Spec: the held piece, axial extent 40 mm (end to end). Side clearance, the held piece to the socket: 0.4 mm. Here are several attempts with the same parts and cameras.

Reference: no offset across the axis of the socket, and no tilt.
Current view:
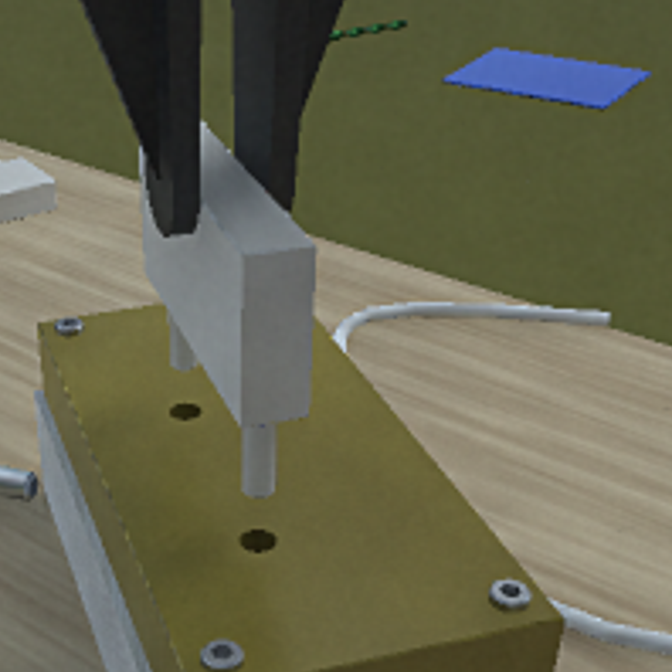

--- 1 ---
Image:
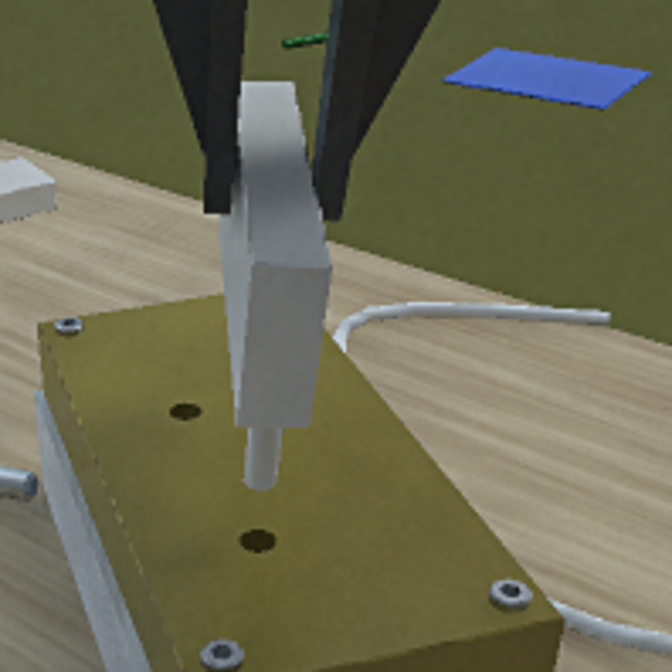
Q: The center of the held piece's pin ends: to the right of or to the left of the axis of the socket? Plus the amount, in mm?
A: 5 mm right

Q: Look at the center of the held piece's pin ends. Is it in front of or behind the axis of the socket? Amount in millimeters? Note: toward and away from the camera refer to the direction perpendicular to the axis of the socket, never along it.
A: 1 mm behind

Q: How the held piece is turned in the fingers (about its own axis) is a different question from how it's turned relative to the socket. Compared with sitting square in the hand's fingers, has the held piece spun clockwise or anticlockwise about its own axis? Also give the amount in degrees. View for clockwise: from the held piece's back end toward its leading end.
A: 5° anticlockwise

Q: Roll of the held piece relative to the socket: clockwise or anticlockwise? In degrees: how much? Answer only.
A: 15° clockwise

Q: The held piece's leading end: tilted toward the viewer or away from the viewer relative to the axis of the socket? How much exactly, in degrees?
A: 7° away

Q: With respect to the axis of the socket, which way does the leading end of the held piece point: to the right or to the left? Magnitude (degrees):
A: 4° left

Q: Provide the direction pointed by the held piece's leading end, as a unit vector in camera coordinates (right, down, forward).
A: [-0.02, 0.73, 0.68]

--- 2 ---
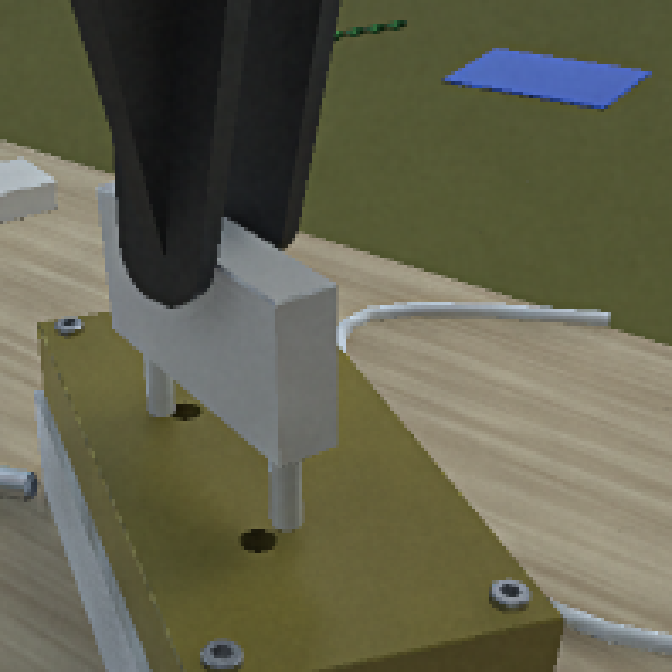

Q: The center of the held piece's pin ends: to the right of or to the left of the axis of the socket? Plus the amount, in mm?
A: 0 mm

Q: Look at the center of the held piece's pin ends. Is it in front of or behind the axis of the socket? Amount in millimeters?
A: 0 mm

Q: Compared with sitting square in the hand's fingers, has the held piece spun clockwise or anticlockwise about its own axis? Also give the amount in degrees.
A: 18° clockwise

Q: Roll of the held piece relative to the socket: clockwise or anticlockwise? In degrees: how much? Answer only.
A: 13° anticlockwise

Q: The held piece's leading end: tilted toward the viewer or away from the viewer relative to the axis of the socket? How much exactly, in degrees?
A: 0°

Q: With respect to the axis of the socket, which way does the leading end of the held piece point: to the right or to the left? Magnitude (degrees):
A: 3° right

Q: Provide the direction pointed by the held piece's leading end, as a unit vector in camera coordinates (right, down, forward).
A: [0.09, 0.81, 0.58]

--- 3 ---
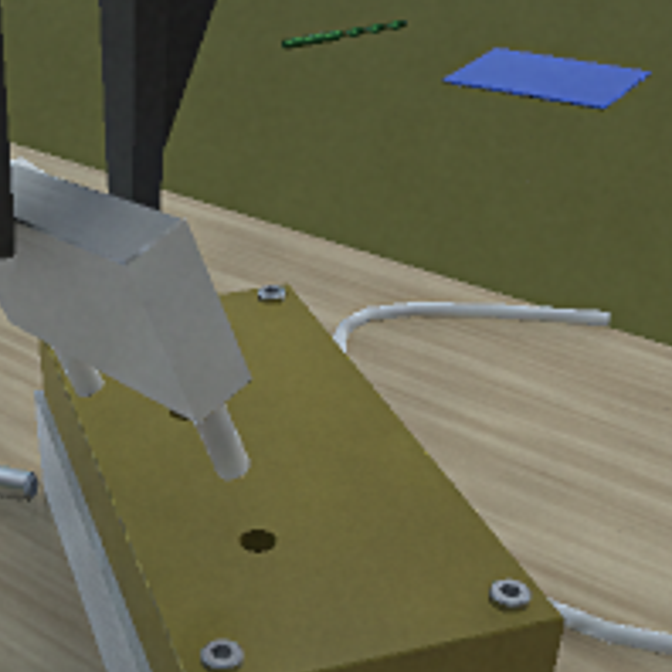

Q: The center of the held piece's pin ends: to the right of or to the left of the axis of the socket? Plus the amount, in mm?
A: 9 mm left

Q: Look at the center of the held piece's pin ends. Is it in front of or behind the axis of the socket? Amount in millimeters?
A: 6 mm in front

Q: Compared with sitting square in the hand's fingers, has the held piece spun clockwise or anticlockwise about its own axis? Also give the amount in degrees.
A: 21° anticlockwise

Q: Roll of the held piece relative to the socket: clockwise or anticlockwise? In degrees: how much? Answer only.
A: 21° anticlockwise

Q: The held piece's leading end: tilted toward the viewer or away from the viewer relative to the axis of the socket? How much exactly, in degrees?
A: 6° away

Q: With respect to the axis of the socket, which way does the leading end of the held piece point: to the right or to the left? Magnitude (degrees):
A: 19° right

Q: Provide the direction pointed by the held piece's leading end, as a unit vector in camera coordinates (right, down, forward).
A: [0.37, 0.70, 0.61]

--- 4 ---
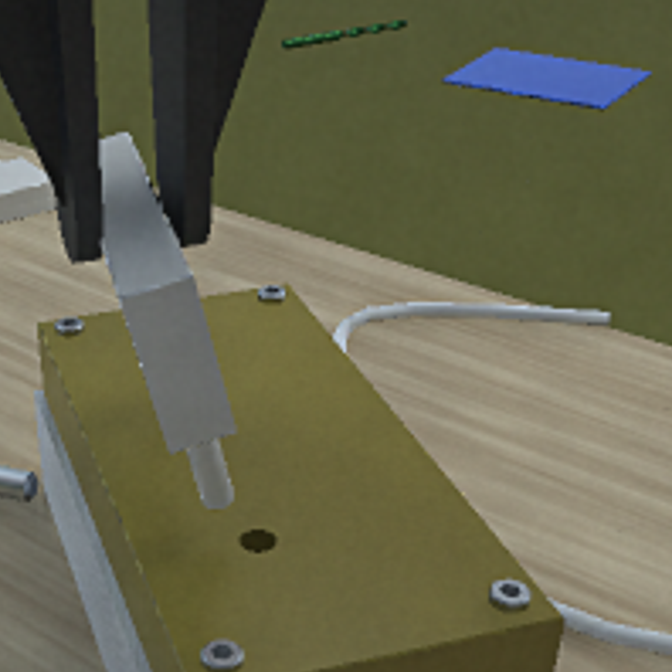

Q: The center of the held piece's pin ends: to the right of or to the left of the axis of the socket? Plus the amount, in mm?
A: 4 mm left

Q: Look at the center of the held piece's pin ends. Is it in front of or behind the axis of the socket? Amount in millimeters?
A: 1 mm behind

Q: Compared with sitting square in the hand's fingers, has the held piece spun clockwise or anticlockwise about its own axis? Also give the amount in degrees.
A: 5° clockwise

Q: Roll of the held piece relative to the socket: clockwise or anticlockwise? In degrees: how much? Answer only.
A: 5° clockwise

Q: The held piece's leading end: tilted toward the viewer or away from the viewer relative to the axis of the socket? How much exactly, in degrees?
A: 4° away

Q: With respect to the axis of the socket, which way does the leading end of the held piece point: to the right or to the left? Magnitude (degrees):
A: 13° right

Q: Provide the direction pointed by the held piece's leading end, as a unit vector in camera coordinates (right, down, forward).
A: [0.26, 0.75, 0.61]

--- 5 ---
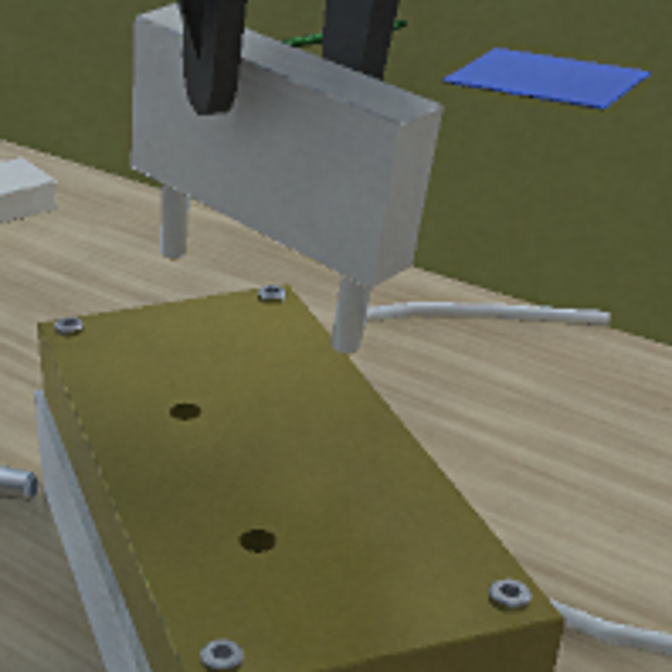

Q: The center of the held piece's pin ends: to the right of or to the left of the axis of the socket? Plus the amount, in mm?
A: 6 mm right

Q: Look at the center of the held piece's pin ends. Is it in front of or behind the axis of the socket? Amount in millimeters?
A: 21 mm behind

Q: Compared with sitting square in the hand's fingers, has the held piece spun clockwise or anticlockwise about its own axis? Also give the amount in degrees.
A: 29° anticlockwise

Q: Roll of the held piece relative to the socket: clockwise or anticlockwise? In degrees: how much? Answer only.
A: 29° anticlockwise

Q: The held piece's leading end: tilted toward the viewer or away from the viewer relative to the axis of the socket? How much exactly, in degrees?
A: 5° away

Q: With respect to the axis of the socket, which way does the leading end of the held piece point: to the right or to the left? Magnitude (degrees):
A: 4° left

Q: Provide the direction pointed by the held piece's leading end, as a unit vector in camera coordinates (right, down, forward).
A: [-0.03, 0.75, 0.66]

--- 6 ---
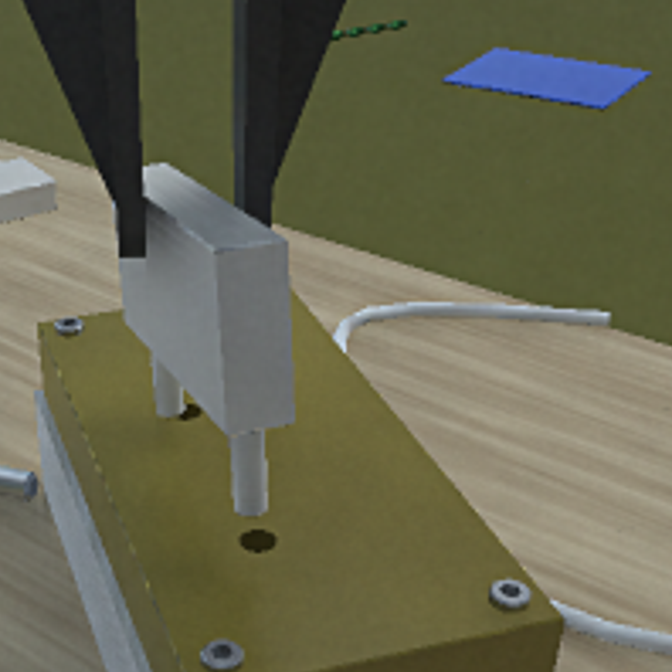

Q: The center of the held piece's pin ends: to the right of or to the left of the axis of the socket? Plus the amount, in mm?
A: 2 mm left

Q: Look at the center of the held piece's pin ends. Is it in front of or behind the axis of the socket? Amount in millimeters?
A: 5 mm in front

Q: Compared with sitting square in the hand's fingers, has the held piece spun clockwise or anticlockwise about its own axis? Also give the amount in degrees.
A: 15° anticlockwise

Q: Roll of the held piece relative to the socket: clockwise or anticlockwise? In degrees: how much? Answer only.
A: 2° anticlockwise

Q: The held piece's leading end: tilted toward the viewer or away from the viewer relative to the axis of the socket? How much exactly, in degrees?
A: 8° toward

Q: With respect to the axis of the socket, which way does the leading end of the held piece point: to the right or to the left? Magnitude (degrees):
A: 3° right

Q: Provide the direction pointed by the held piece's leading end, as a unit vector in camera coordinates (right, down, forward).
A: [0.09, 0.88, 0.46]

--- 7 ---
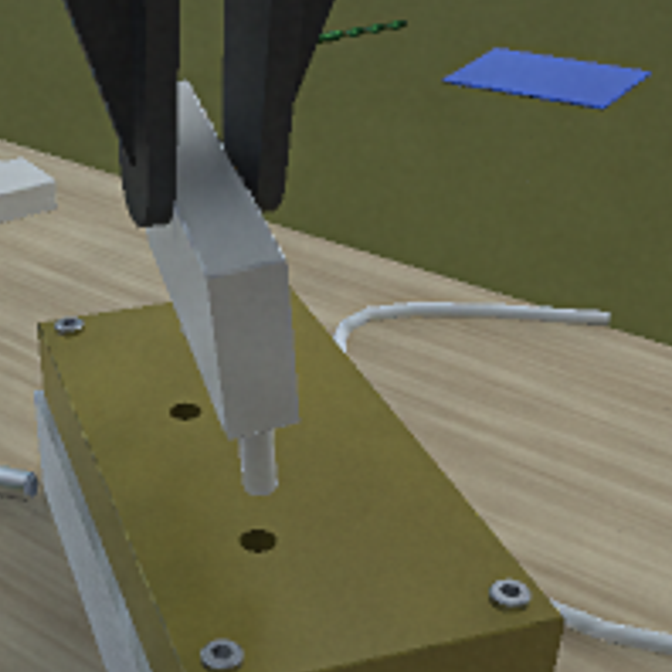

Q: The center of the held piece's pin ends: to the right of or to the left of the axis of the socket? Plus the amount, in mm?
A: 1 mm right

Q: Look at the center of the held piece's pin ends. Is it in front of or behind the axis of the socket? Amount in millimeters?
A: 3 mm in front

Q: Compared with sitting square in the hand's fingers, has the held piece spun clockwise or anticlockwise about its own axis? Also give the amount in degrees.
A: 3° clockwise

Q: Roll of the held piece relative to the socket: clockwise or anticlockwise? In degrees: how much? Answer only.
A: 4° clockwise

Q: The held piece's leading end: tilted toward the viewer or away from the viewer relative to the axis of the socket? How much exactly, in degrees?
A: 8° away

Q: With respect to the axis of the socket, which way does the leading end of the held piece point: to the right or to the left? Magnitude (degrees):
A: 6° right

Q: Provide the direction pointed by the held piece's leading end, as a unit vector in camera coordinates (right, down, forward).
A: [0.15, 0.71, 0.69]
